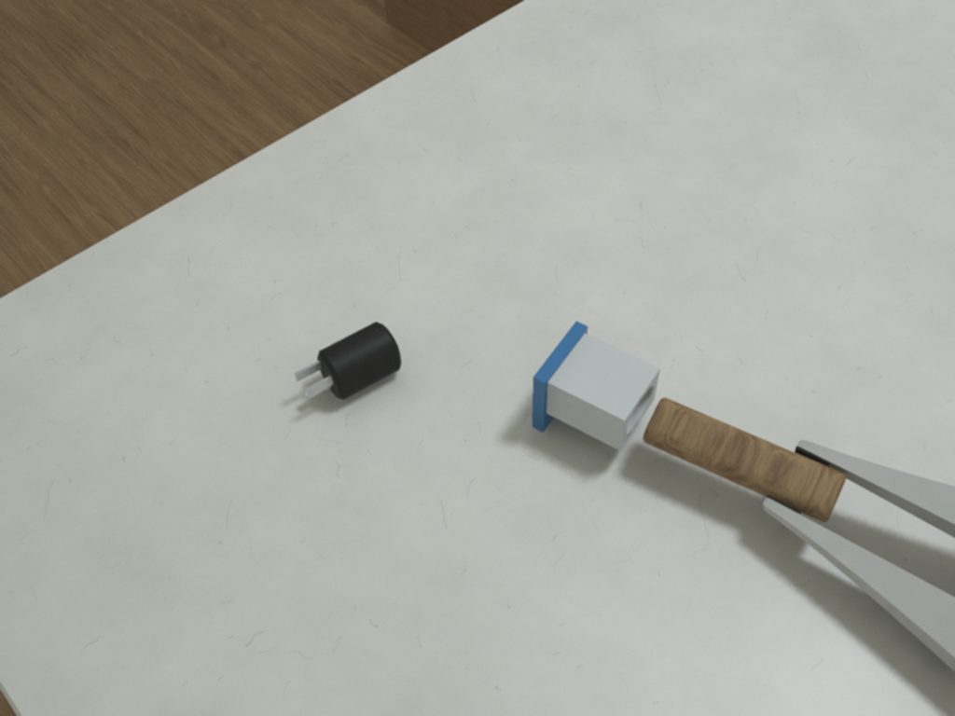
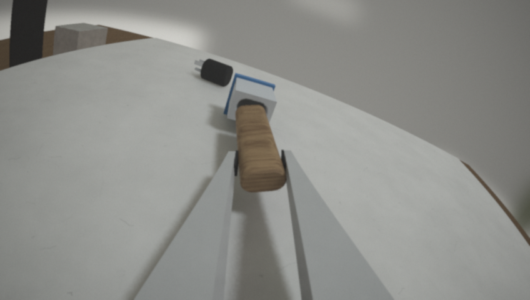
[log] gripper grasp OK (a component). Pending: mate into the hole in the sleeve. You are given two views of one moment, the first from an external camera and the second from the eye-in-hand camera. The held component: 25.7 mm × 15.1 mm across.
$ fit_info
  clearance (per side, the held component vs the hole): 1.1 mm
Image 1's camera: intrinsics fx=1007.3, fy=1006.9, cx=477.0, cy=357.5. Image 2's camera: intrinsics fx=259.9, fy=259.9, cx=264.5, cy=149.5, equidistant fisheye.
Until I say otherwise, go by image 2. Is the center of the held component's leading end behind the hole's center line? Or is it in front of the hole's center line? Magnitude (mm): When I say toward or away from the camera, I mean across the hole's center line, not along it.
In front, 1 mm

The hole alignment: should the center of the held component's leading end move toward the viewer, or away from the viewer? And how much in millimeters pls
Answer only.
Away, 1 mm

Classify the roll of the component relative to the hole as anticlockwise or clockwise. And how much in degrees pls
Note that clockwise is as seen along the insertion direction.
Anticlockwise, 18.7°

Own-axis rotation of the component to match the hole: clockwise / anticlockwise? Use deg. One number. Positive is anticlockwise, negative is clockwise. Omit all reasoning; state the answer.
-18.7
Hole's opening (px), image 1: (640, 409)
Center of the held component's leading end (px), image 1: (652, 418)
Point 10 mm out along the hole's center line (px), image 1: (657, 418)
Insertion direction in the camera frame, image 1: [-0.84, -0.42, 0.35]
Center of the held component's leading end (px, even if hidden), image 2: (250, 112)
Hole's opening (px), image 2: (251, 110)
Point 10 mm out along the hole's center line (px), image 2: (252, 114)
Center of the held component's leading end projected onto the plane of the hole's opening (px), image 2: (249, 109)
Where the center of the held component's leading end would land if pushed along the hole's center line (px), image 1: (638, 412)

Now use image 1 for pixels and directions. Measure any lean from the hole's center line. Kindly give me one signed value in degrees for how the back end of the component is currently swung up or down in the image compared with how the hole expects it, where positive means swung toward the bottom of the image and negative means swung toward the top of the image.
-2.7°

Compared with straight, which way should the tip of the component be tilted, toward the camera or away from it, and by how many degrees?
Away from the camera, 2.0°

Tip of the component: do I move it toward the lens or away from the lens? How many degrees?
Away from the lens, 2.0°
